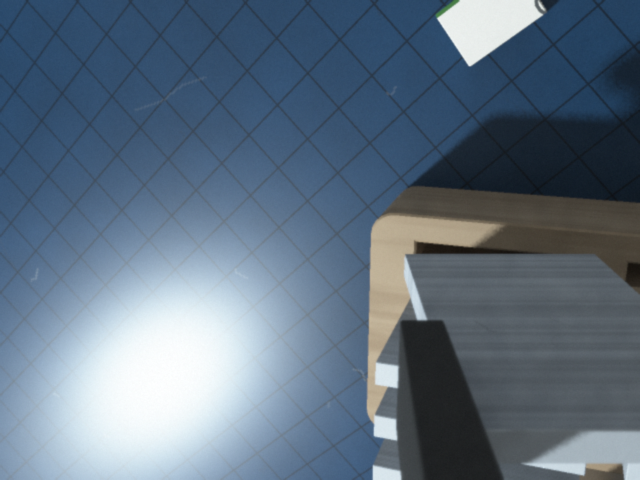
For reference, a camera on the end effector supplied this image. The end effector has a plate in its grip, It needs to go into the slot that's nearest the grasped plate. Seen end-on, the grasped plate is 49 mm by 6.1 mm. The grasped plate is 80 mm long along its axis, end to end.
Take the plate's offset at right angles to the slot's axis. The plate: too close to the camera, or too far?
Too close
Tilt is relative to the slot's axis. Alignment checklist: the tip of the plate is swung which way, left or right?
left
